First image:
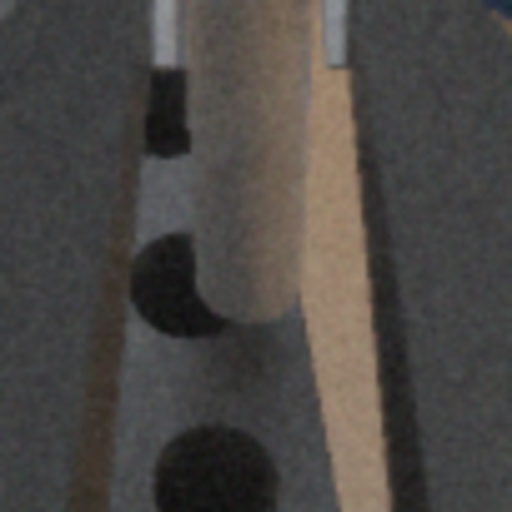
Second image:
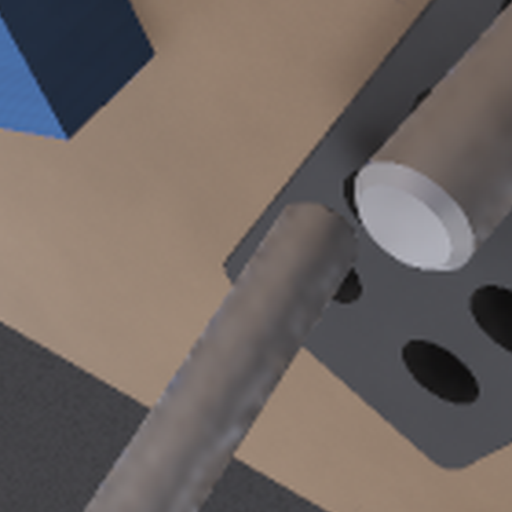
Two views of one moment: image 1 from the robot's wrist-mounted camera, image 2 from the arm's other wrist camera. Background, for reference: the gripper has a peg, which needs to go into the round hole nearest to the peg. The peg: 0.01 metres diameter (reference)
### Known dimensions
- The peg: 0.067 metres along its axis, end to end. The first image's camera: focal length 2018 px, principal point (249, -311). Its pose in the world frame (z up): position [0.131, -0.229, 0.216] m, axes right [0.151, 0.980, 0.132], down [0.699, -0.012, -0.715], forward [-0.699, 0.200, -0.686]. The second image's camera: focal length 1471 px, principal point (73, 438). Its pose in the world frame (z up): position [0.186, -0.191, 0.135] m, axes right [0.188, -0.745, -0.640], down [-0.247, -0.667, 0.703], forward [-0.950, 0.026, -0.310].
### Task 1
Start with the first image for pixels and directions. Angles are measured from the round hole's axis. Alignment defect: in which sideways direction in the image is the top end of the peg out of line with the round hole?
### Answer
Left
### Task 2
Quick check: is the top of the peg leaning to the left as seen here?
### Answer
Yes.
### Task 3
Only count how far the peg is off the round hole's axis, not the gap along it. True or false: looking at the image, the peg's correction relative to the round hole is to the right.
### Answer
False
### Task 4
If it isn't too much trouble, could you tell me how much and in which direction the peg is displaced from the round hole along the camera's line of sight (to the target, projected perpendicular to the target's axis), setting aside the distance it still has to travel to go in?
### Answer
3.9 mm toward the camera
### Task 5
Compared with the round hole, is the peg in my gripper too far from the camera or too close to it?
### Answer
It's too close to the camera.
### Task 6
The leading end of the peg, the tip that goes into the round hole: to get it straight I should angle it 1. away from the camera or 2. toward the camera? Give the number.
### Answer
2
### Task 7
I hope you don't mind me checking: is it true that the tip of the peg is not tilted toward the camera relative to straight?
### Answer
Yes
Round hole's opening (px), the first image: (187, 284)
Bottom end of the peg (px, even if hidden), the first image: (249, 279)
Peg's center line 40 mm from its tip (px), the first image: (249, 37)
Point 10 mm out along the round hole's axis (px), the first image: (199, 230)
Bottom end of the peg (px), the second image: (324, 226)
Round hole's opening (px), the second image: (384, 208)
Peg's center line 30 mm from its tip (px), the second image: (191, 433)
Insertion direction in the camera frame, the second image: [0.64, -0.70, 0.31]
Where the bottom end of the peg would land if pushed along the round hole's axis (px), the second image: (377, 167)
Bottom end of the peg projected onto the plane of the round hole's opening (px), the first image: (235, 333)
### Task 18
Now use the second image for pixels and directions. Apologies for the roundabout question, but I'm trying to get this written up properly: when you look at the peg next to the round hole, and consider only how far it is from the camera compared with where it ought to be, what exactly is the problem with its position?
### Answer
It's too close to the camera
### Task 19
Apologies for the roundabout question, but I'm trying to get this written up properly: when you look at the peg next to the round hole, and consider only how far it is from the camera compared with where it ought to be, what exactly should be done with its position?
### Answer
Move it farther from the camera
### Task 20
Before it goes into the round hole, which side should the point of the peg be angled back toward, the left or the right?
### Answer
It should be angled back toward the right.
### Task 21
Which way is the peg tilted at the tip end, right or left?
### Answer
Left
